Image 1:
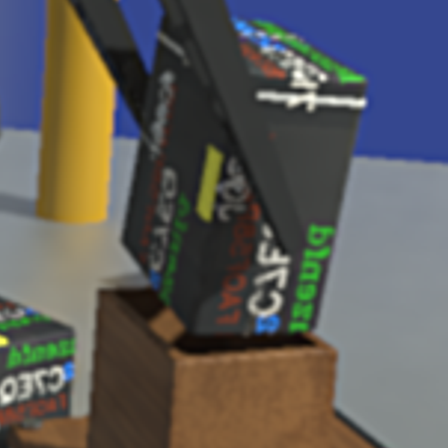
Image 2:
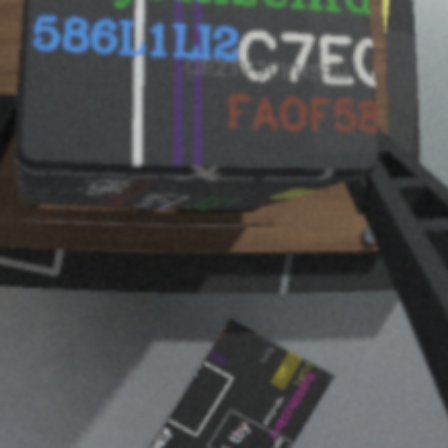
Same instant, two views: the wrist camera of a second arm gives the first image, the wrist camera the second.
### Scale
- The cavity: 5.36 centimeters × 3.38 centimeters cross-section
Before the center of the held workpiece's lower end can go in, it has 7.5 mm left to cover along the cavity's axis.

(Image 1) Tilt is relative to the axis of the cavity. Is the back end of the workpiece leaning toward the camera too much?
Yes

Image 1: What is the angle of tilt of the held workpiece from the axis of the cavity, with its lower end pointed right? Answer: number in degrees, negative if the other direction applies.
-6

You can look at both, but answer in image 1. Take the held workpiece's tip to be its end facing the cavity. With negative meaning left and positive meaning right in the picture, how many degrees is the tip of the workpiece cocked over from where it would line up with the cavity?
-6°
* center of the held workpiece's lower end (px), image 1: [213, 286]
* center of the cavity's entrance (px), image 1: [211, 316]
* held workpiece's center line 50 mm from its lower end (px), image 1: [251, 89]
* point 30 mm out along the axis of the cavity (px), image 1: [220, 194]
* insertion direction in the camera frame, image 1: [-0.08, 1.00, 0.05]
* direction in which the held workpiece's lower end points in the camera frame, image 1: [-0.19, 0.97, 0.16]
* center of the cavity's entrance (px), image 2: [144, 136]
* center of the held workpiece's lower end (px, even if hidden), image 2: [144, 132]
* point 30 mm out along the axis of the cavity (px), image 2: [143, 117]
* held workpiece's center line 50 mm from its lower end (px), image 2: [190, 77]
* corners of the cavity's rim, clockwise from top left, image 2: [30, 59], [263, 65], [263, 213], [23, 207]
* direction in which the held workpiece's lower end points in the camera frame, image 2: [-0.19, 0.29, 0.94]
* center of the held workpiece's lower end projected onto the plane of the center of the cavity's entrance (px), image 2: [144, 136]
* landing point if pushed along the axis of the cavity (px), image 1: [211, 316]

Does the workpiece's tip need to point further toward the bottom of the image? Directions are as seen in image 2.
No

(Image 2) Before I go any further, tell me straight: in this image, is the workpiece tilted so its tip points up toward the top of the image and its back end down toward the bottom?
No

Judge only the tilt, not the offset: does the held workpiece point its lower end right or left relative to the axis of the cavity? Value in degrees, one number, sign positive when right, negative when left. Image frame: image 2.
-9

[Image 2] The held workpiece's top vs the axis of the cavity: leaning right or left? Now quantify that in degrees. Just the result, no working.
right, 9°
